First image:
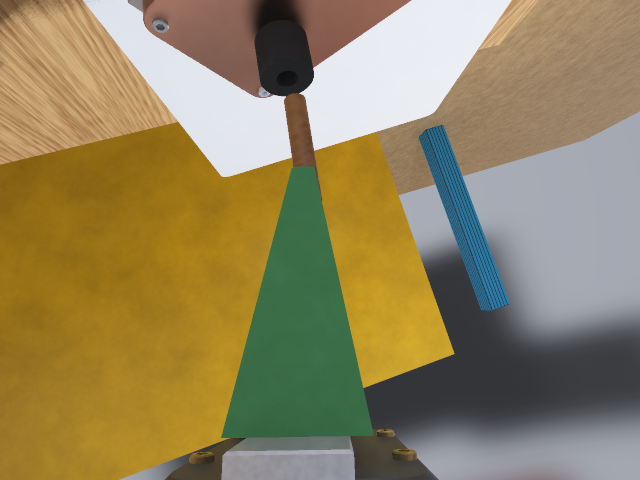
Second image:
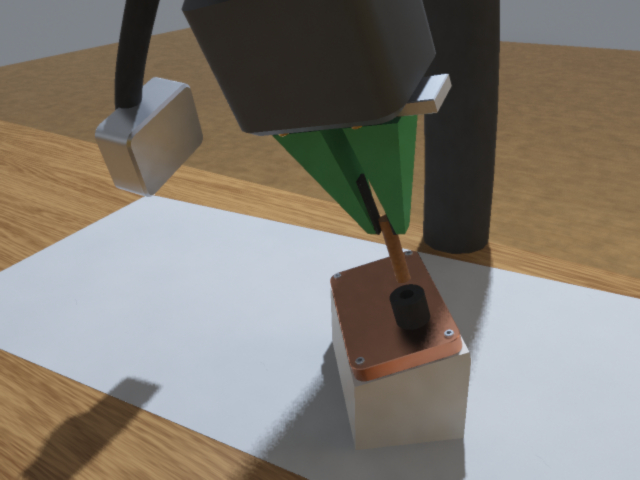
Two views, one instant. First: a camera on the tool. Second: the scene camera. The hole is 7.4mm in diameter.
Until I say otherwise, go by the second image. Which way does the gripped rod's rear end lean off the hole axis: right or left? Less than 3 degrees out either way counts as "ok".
ok
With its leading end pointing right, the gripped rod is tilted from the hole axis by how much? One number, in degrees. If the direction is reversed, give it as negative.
+1
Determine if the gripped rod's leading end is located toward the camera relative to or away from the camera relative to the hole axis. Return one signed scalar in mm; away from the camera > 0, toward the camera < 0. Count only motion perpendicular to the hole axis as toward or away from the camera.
+1.0
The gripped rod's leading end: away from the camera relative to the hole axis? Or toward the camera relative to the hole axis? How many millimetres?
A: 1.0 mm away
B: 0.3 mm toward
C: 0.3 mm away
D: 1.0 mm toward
A
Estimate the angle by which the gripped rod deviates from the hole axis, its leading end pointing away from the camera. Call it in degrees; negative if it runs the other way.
+1
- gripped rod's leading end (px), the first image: (294, 100)
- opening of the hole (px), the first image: (287, 78)
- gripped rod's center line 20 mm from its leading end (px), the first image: (303, 153)
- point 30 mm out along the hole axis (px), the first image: (301, 157)
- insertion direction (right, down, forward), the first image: [-0.17, -0.93, 0.32]
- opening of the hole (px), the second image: (406, 294)
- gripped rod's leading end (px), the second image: (403, 278)
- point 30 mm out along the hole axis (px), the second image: (393, 245)
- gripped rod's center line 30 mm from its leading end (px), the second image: (389, 229)
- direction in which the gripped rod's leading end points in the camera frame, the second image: [0.30, 0.83, 0.47]
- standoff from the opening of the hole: 9.0 mm
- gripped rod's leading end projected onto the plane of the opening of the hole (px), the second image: (407, 292)
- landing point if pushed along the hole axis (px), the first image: (290, 78)
